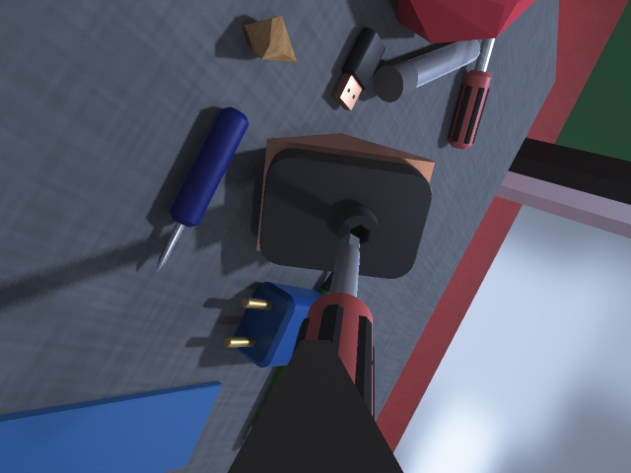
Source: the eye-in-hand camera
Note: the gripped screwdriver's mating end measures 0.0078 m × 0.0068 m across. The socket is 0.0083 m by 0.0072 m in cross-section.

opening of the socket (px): (359, 235)
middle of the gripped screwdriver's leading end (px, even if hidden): (350, 242)
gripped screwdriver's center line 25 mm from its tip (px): (345, 274)
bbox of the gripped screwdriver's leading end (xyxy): [342, 234, 358, 250]
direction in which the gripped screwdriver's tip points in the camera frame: [0.13, -0.39, 0.91]
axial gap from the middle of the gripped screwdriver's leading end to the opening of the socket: 7 mm
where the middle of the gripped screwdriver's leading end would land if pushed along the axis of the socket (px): (348, 235)
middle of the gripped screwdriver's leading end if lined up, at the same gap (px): (360, 242)

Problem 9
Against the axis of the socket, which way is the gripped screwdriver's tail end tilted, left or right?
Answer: left

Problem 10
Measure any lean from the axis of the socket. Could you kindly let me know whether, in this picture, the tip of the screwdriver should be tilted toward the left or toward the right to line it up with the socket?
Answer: The tip should be tilted toward the left.

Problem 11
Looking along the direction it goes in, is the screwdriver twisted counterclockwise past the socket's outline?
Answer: Yes.

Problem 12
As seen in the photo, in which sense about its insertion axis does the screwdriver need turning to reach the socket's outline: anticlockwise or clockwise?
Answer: clockwise

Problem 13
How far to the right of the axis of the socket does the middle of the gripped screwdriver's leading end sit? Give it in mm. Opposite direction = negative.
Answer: -4

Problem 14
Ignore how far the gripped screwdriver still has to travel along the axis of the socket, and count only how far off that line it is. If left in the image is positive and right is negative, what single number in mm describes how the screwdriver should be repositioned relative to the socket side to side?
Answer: -4 mm

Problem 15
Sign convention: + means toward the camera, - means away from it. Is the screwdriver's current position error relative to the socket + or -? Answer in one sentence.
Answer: The error is +.

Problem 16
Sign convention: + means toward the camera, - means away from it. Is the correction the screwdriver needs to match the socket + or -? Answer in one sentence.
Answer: The correction is -.

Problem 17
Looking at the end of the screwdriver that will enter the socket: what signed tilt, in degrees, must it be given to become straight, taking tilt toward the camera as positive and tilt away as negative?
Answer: 3°
